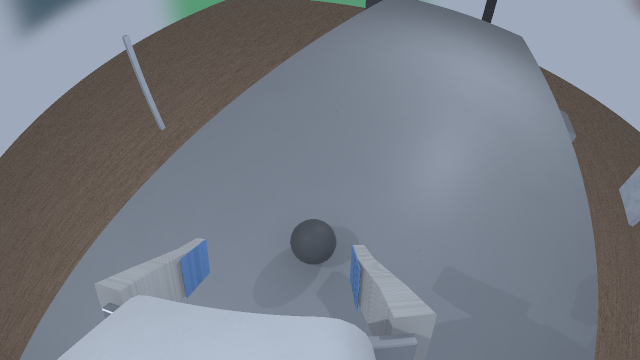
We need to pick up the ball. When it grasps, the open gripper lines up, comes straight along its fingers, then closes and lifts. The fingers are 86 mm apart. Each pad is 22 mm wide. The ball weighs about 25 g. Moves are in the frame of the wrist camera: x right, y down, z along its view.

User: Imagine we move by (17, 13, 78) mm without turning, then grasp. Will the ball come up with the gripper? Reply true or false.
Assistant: false
